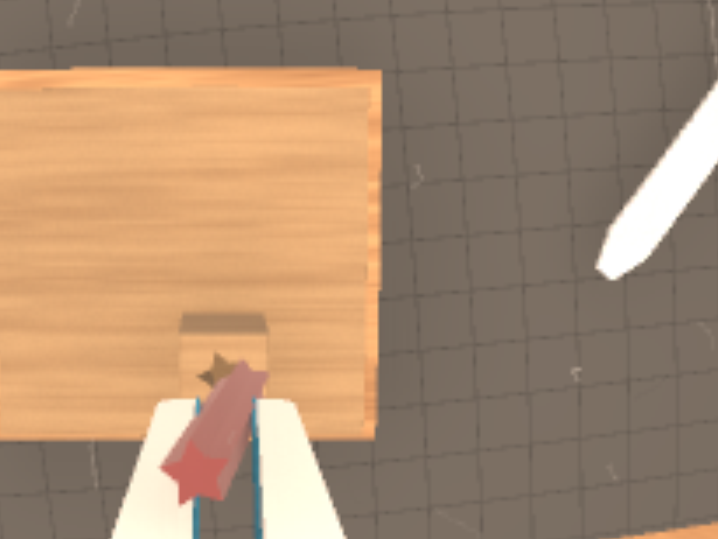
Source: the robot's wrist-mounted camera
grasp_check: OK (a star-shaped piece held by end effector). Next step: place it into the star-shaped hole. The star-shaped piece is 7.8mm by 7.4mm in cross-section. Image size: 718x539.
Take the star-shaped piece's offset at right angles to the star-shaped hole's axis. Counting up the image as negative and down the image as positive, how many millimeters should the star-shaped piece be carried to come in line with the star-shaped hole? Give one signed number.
+1.5 mm

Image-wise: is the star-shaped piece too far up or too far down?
Too far up

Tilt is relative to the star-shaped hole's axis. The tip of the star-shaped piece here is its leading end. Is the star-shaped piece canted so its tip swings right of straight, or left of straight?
Right

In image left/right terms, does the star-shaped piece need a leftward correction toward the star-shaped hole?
Yes

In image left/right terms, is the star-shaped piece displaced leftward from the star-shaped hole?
No

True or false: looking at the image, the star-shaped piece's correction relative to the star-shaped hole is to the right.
False

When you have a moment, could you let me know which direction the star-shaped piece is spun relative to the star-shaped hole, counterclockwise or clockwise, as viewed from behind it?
Clockwise

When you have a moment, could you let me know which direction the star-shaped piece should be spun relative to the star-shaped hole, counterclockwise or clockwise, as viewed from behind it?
Counterclockwise

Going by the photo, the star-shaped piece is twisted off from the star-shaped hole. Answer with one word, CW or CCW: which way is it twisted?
CW
